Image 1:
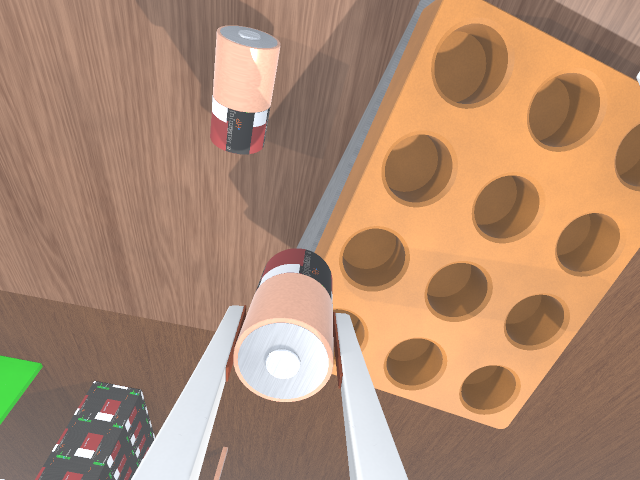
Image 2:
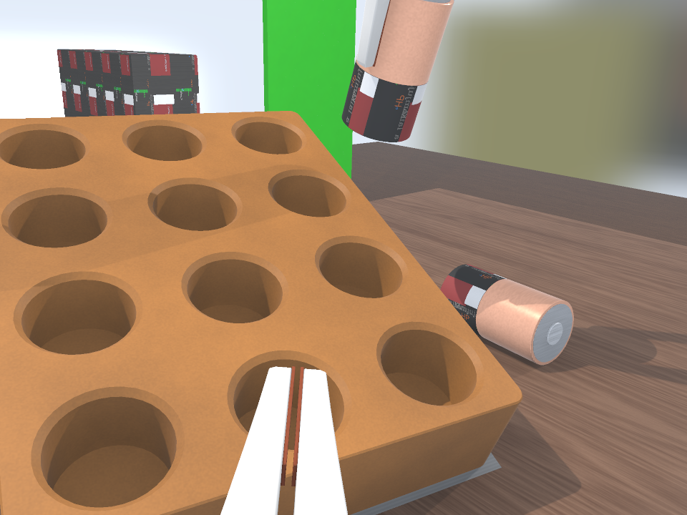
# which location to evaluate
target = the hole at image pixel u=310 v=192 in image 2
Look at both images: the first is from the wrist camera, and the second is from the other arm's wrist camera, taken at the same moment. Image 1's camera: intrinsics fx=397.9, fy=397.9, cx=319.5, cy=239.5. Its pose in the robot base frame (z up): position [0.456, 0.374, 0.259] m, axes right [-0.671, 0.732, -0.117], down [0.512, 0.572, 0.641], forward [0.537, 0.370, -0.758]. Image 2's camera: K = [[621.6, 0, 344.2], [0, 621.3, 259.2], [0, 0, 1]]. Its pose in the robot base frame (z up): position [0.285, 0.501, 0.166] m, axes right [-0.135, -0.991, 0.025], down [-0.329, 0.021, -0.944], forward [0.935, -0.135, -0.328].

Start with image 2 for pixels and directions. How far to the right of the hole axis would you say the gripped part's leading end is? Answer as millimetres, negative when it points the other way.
22.3
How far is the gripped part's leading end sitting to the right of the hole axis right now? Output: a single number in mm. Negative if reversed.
22.3
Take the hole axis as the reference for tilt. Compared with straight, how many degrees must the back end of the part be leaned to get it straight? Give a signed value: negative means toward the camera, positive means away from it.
-2°
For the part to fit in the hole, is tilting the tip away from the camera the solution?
Yes
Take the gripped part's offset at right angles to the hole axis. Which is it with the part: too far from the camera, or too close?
Too far from the camera, 33.1 mm.
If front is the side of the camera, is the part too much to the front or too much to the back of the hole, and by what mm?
Too much to the back, 33.1 mm.
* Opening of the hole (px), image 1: [374, 259]
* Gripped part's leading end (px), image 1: [297, 280]
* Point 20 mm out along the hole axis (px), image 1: [381, 276]
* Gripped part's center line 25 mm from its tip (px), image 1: [292, 307]
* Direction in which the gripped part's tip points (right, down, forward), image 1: [0.02, -0.34, 0.94]
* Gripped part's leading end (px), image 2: [376, 125]
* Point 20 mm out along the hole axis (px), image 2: [318, 152]
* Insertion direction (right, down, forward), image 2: [-0.20, 0.77, 0.61]
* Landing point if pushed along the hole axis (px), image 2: [365, 167]
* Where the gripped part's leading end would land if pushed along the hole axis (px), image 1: [298, 261]
